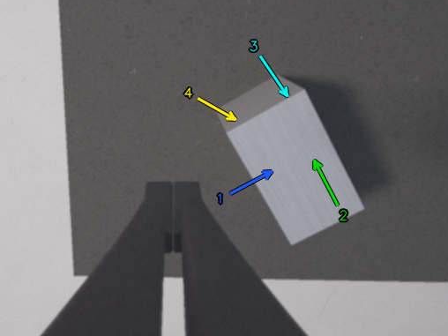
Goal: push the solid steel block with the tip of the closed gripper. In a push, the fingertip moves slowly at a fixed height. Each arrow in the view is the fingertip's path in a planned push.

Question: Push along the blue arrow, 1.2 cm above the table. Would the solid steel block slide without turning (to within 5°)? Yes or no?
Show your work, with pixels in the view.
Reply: The push goes from (231, 193) to (271, 171).
In the view, it goes mostly right.
The center of mass is at (284, 155). Projected to the push's height, it's at (276, 146).
The push's line passes below the center of mass.
Pushing right, below the center of mass, turns it counterclockwise.
Answer: No
